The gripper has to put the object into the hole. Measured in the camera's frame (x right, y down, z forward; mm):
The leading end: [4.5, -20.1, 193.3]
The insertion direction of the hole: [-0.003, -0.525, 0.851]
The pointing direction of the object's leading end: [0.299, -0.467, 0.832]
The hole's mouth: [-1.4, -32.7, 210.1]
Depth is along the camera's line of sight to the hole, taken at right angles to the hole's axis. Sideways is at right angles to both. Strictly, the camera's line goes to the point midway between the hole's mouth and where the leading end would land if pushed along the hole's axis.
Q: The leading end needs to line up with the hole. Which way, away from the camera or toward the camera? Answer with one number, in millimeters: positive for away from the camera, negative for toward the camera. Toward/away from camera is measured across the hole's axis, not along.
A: -2.1
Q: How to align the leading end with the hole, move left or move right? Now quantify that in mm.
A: left, 5.8 mm
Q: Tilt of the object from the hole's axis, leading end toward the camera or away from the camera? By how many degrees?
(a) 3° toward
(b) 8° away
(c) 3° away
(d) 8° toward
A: c
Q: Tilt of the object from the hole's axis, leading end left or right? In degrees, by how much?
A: right, 18°
